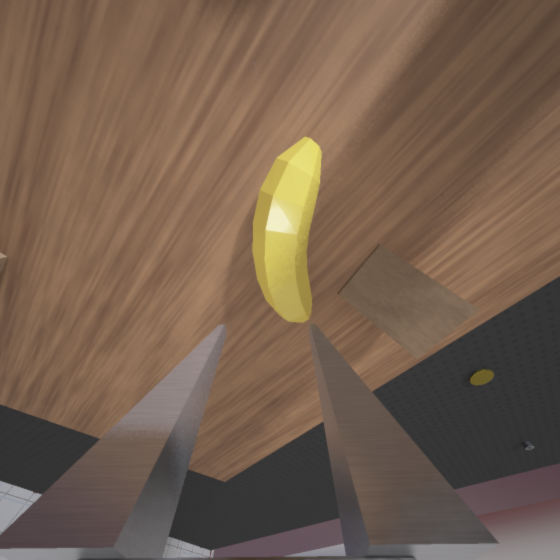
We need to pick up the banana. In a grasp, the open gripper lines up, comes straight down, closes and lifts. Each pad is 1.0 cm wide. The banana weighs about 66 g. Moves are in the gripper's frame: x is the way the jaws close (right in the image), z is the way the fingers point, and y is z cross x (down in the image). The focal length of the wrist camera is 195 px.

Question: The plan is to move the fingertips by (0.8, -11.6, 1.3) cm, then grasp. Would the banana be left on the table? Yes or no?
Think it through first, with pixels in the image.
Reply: Open fingertips: (218, 136) and (333, 134)
Their height above the table: 1.0 cm
Way in: clear.
The fingers overlap it by 0.3 cm from their tips.
They only catch its edge, so the first finger pushes it aside.
Answer: Yes
